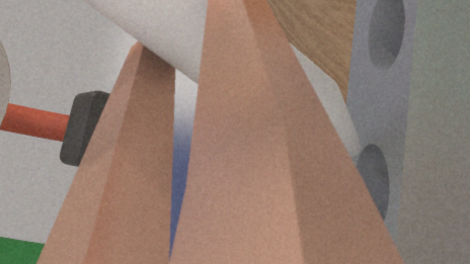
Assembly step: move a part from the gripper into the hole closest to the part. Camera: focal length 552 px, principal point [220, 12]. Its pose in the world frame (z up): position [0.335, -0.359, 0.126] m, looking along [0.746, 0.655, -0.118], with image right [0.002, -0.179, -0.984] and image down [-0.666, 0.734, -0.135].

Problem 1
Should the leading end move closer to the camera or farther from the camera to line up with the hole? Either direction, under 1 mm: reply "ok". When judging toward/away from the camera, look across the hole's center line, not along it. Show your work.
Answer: Leading end at [352, 148], hole at [370, 187]
Gap along the axis ≈ 2.5 mm
Pushed straight in, it lands at [362, 149]
Its miss has a component of 9.3 px farther from the camera
Scale that way ≈ 1.66 px/mm
Offset = 9.3 / 1.66 = 5.6 mm
=> Closer
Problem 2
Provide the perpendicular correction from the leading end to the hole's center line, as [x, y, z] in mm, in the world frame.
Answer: [-10.4, 0.3, 0.0]
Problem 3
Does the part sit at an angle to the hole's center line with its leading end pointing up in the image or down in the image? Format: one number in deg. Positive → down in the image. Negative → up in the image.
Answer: 23
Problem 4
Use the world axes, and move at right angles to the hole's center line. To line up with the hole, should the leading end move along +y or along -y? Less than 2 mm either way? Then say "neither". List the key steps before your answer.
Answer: Move down in the image ≈ 8.7 mm, along [-0.82, 0.57, 0.00]
Move farther from the camera ≈ -5.6 mm, along [0.57, 0.82, 0.00]
y: 8.7 × 0.57 + -5.6 × 0.82 = 0.4 mm
=> neither
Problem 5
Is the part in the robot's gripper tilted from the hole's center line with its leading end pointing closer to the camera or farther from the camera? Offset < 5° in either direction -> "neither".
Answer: Farther
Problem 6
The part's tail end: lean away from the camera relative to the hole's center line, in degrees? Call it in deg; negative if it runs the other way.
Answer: -27
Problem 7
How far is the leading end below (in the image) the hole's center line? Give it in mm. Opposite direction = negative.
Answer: -8.7
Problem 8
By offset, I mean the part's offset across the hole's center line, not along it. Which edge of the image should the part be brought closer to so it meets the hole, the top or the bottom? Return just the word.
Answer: bottom
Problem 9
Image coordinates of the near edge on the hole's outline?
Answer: [389, 191]
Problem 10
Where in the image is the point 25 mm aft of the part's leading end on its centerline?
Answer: [286, 96]
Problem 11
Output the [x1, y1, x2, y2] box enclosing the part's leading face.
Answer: [344, 139, 361, 157]
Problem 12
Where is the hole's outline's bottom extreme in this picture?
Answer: [368, 233]
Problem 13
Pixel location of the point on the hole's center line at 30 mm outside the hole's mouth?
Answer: [245, 174]
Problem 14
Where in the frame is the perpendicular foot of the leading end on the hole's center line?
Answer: [360, 186]
